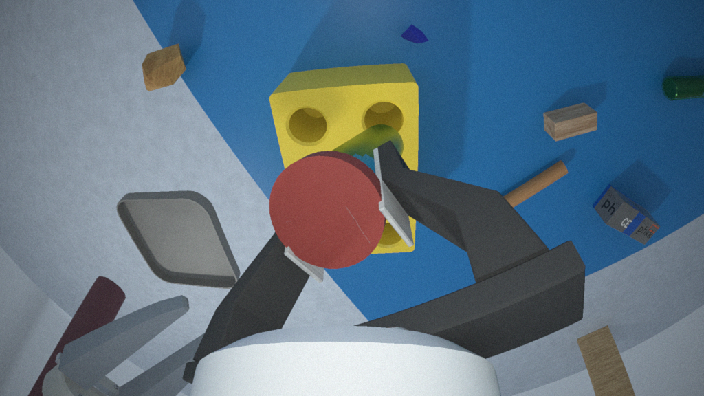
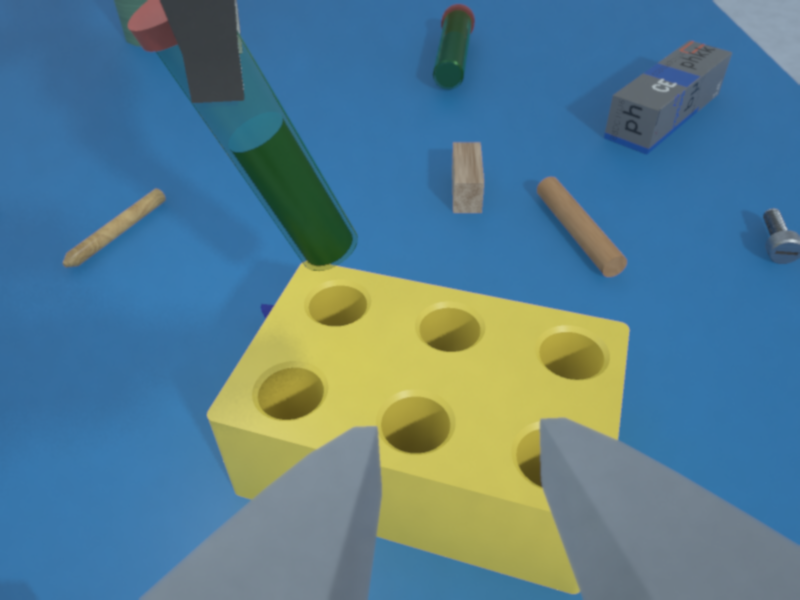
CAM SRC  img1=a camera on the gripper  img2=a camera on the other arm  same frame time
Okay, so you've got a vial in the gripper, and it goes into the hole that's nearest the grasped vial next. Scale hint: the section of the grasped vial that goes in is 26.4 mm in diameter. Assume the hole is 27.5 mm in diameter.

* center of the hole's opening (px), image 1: (384, 121)
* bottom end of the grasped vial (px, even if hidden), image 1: (381, 146)
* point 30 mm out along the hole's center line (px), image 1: (386, 140)
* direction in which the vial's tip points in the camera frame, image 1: [0.22, -0.31, 0.92]
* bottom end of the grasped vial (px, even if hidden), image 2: (330, 249)
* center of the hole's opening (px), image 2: (337, 302)
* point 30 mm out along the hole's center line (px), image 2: (331, 252)
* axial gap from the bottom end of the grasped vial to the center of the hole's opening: 34.8 mm
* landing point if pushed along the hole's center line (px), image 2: (337, 307)
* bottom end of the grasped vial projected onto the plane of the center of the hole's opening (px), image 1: (379, 123)
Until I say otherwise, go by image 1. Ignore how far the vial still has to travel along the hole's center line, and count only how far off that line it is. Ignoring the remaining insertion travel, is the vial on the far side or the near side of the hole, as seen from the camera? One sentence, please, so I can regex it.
It is on the far side.
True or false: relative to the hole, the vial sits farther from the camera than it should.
True
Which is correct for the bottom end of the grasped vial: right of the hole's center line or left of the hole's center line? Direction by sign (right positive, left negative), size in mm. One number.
-3.3
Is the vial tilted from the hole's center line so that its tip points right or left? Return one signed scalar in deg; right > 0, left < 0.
7.9
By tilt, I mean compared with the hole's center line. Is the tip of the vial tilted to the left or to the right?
The tip is tilted to the right.
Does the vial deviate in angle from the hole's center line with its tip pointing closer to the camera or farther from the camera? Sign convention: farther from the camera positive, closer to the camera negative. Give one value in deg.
19.2
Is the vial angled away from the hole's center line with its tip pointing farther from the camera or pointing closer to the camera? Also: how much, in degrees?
19.2 deg farther
